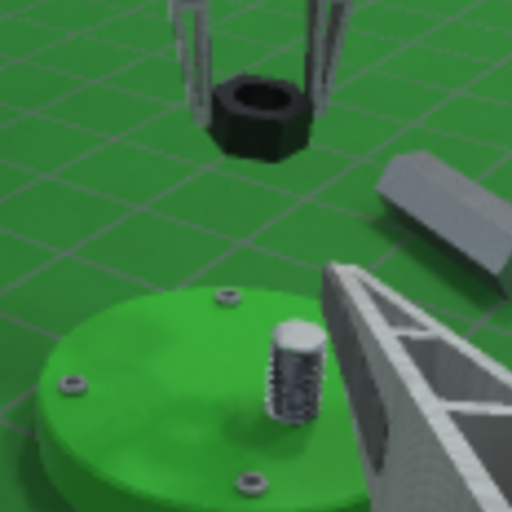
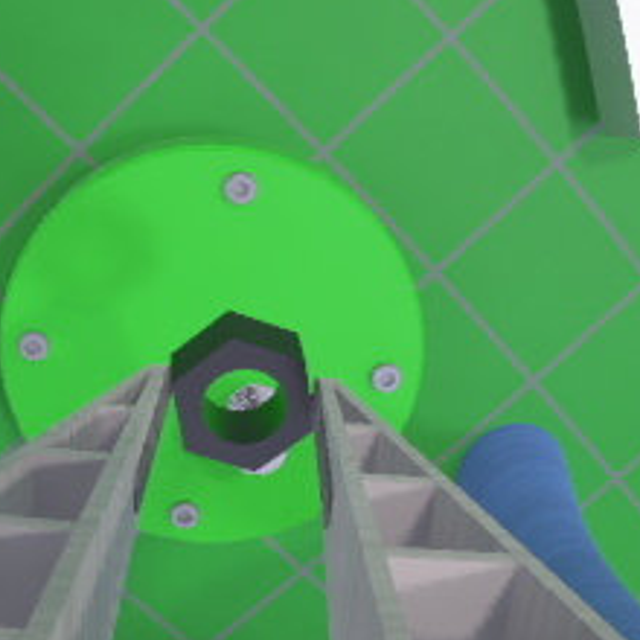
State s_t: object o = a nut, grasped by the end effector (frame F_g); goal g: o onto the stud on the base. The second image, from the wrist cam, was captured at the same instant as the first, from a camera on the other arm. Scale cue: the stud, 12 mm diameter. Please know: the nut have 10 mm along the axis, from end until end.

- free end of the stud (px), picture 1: (299, 334)
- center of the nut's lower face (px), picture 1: (256, 139)
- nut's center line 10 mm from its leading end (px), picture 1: (262, 97)
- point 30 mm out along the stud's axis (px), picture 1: (310, 204)
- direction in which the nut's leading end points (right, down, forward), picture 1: [-0.07, 0.83, 0.55]
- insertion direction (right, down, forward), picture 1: [-0.01, 0.88, 0.48]
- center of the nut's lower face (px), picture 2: (239, 375)
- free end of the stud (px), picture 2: (258, 449)
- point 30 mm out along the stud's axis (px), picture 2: (263, 529)
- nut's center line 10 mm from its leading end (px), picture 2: (244, 407)
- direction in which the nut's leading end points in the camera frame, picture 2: [-0.06, -0.46, 0.89]
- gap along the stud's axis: 32 mm
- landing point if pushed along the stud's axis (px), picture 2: (237, 308)
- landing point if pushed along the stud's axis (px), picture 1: (247, 269)
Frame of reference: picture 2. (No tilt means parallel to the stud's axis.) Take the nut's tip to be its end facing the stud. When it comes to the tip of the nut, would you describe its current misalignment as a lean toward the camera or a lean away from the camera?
Toward
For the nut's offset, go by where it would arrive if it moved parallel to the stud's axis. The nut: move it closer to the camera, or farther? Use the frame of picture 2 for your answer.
Farther
